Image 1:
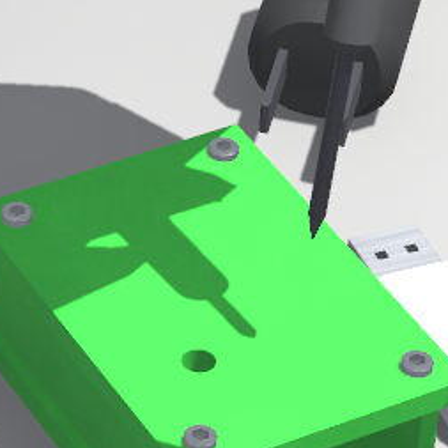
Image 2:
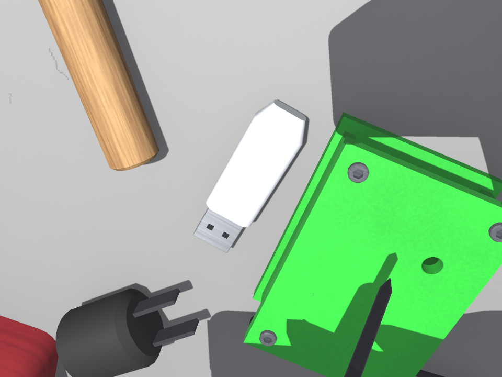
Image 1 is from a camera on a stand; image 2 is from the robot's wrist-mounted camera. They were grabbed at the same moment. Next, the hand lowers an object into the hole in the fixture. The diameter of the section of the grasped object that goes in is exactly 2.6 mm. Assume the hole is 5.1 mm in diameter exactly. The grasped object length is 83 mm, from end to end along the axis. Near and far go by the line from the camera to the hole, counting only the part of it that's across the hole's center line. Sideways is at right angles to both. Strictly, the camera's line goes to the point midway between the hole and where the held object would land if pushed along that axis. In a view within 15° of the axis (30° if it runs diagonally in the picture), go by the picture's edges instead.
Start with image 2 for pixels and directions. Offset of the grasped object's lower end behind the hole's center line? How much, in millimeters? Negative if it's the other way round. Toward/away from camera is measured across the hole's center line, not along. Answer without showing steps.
-13.0

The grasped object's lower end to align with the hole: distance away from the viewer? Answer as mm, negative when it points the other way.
+13.0

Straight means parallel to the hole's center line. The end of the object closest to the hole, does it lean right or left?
It leans right.

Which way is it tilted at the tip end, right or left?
right

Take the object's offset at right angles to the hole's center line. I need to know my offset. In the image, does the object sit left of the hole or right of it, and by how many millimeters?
Left of it, 9.8 mm

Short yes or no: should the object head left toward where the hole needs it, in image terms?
No
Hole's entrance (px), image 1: (198, 360)
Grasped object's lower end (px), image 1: (312, 238)
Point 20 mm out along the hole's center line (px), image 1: (206, 255)
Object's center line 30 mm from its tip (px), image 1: (348, 43)
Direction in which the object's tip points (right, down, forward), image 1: [-0.14, 0.94, 0.30]
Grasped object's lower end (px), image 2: (390, 278)
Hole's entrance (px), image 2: (432, 266)
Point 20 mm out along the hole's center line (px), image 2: (450, 318)
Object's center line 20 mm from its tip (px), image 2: (363, 348)
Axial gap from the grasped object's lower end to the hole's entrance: 19.8 mm
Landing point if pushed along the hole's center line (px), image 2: (380, 231)
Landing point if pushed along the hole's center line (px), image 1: (302, 341)
